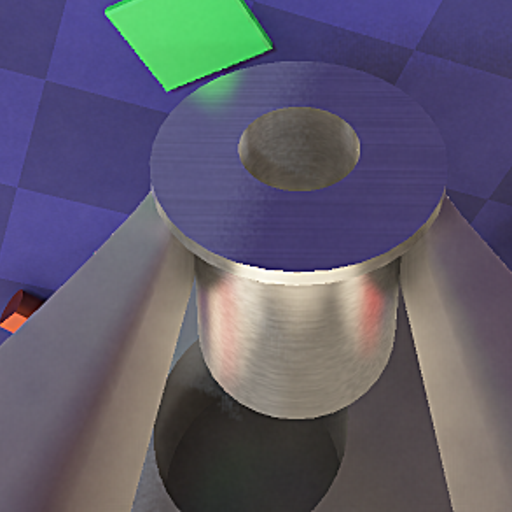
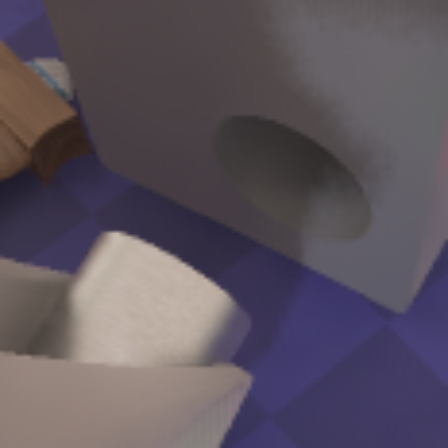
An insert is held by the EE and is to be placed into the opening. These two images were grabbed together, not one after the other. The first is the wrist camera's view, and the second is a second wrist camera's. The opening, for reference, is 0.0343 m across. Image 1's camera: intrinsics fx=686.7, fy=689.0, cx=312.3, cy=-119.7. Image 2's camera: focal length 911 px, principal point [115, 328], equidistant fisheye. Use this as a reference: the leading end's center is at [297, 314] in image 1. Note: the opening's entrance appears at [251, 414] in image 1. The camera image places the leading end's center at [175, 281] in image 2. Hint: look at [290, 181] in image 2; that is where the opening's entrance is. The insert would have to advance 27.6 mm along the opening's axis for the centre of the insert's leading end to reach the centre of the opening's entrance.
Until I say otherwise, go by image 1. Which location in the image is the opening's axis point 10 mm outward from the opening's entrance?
[250, 382]
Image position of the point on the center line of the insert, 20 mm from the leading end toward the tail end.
[298, 216]
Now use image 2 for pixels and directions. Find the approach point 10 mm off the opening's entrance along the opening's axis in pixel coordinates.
[262, 222]
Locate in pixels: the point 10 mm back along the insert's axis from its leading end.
[146, 328]
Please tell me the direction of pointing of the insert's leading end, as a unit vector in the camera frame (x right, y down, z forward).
[0.53, -0.84, 0.13]
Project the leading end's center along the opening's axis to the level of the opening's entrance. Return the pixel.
[254, 167]
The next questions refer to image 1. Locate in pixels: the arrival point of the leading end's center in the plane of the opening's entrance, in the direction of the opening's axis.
[295, 409]
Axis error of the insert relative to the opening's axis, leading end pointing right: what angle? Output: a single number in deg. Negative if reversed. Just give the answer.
0
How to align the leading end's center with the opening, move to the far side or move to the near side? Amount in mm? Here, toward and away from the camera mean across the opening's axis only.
0 mm
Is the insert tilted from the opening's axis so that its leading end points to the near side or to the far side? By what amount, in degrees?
8 degrees to the near side
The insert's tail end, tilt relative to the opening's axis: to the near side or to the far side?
far side
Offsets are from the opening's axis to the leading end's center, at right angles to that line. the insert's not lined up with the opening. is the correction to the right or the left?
to the left
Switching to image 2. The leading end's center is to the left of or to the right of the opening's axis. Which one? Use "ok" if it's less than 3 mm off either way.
left
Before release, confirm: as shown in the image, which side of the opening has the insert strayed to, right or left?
Left
